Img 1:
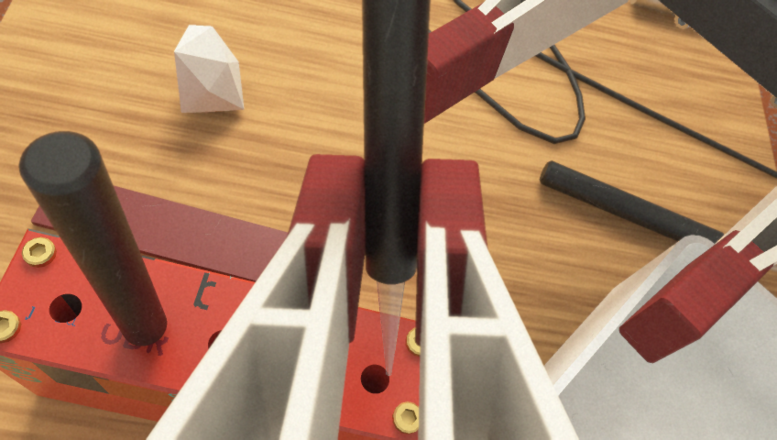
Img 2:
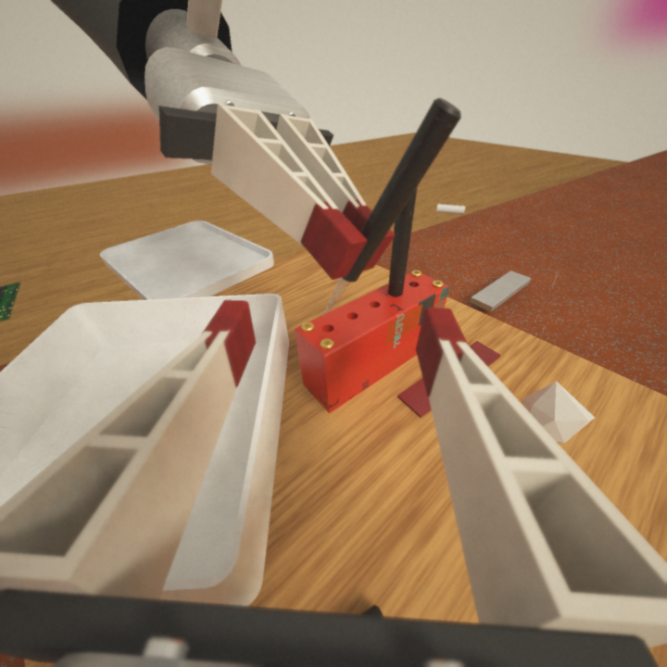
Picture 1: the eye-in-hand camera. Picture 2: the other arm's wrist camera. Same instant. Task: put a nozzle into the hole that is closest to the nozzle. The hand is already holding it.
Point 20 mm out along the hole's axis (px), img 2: (326, 298)

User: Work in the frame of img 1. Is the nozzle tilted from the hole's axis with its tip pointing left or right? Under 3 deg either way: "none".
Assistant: Right

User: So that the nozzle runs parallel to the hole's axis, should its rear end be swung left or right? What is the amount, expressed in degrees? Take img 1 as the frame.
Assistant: Right, 9 deg
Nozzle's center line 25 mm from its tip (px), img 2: (343, 282)
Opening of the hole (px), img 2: (328, 328)
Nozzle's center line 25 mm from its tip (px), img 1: (390, 288)
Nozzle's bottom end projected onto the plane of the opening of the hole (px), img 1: (381, 383)
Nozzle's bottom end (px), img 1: (389, 373)
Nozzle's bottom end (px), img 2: (324, 315)

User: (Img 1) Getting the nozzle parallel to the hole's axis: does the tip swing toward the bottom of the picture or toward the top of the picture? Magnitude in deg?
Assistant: Up, 26 deg

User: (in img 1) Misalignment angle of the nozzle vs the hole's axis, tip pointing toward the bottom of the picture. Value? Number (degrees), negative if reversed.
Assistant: 26

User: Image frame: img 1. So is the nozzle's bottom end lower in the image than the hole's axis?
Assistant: Yes

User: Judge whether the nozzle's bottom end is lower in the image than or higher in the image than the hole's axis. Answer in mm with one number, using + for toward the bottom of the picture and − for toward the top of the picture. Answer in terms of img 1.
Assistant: 1
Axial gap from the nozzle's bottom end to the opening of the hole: 9 mm
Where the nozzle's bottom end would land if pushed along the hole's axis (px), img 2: (325, 328)
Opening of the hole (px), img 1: (375, 379)
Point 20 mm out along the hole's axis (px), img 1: (391, 356)
